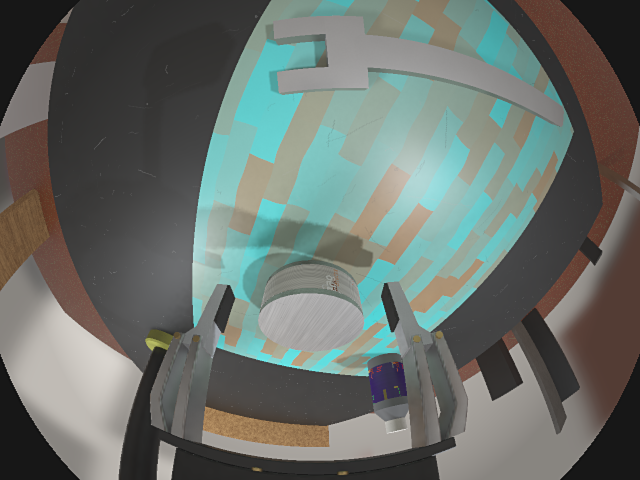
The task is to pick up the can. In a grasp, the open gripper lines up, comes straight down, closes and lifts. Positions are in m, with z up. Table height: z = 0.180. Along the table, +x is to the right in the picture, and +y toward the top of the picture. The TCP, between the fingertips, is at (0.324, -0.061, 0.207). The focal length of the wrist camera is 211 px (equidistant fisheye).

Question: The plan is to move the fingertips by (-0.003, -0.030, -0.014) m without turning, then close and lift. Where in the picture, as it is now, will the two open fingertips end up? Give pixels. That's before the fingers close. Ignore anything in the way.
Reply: (243, 302) and (368, 301)

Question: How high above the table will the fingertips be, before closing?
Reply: 0.013 m

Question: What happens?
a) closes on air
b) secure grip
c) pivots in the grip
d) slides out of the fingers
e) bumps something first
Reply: b

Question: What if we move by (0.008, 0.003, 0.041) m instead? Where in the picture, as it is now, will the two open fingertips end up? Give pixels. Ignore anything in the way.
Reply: (226, 337) and (410, 334)

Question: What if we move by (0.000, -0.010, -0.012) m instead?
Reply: (240, 289) and (376, 287)

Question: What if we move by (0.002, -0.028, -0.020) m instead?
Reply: (249, 296) and (372, 294)
